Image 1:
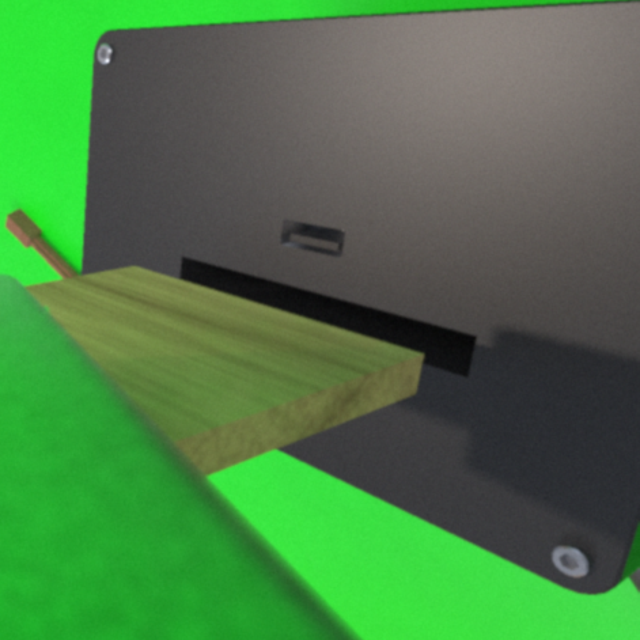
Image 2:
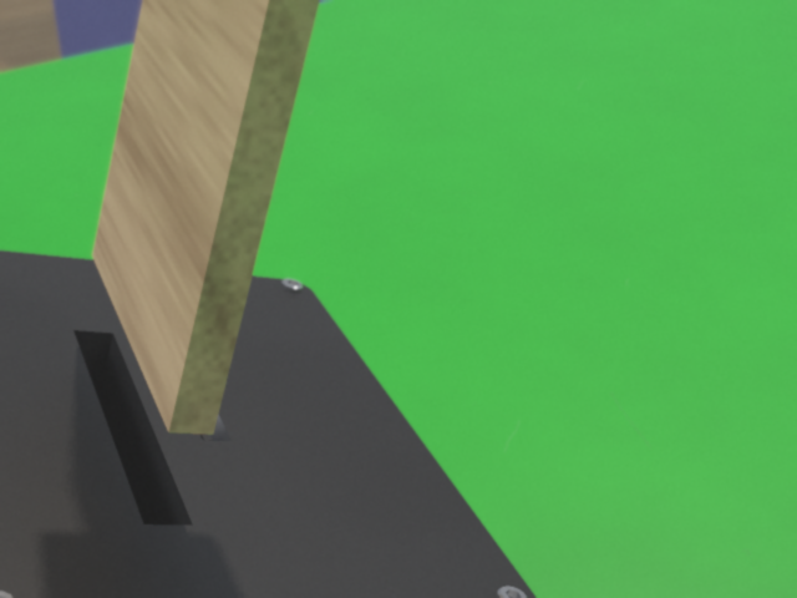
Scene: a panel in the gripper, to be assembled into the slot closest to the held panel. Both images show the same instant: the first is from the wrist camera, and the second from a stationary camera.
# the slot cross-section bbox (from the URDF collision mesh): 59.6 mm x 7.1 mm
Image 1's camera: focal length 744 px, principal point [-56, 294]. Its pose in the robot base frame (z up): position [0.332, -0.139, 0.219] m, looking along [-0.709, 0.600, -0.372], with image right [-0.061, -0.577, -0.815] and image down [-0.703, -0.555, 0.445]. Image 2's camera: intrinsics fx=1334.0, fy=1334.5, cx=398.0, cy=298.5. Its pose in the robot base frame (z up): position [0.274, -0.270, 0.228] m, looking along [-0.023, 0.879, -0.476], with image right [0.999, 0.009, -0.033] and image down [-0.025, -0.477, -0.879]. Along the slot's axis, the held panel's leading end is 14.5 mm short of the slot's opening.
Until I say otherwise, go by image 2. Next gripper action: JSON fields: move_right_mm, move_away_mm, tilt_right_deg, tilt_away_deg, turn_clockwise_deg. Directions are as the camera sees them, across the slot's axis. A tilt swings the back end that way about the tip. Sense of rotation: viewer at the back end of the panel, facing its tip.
{"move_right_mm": -0.2, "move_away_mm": 0.0, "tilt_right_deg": 0, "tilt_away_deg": 0, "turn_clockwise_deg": 0}
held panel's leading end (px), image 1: [251, 318]
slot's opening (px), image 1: [301, 306]
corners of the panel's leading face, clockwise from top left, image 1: [135, 265], [424, 354], [416, 393], [133, 294]
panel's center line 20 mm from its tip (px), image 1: [173, 338]
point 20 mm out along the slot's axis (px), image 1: [230, 324]
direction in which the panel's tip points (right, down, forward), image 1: [0.86, -0.15, 0.49]
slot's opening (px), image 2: [126, 417]
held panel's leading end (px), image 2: [145, 336]
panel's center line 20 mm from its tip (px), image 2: [171, 216]
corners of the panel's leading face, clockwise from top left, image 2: [91, 256], [128, 260], [213, 435], [168, 433]
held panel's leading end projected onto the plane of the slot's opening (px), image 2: [127, 417]
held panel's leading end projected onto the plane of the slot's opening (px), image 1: [301, 306]
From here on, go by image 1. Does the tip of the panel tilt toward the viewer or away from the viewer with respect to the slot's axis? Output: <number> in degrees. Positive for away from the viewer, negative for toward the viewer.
0
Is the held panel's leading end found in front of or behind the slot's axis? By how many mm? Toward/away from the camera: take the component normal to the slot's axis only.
0.1 mm in front
